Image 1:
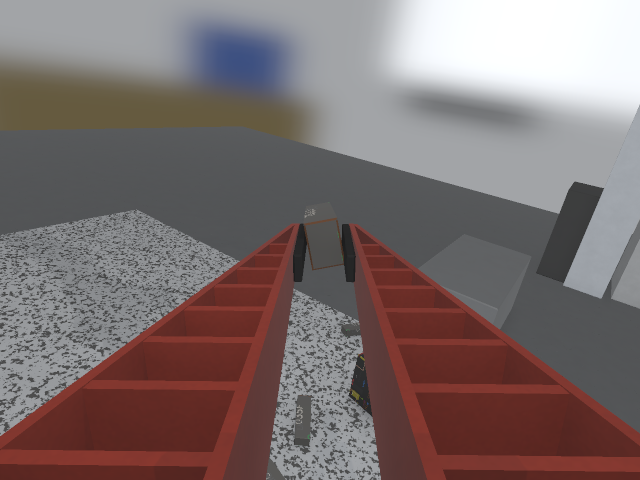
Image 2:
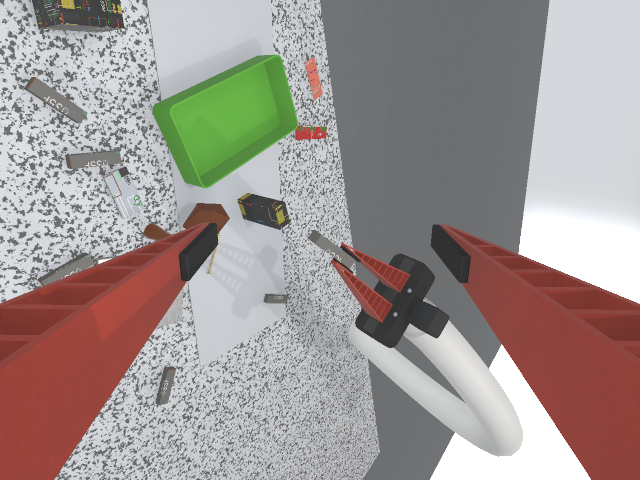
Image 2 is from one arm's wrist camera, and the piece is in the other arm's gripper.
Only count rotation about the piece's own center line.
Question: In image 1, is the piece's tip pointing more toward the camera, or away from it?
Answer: away
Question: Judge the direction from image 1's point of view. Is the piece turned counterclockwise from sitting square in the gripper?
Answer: yes
